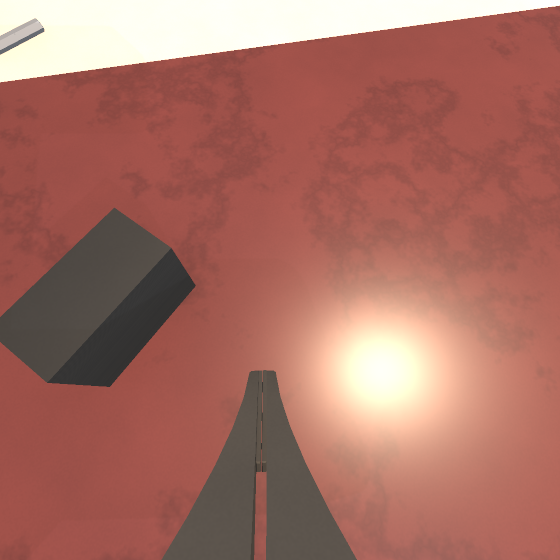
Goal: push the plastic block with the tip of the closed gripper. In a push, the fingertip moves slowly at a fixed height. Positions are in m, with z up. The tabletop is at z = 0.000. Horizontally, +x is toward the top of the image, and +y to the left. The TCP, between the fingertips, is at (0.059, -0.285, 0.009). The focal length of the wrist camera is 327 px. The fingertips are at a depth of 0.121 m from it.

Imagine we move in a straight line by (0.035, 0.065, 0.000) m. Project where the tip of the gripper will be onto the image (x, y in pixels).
(102, 281)

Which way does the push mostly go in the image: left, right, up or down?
left

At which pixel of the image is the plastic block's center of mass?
(111, 303)

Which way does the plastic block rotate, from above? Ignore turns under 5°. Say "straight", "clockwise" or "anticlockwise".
anticlockwise
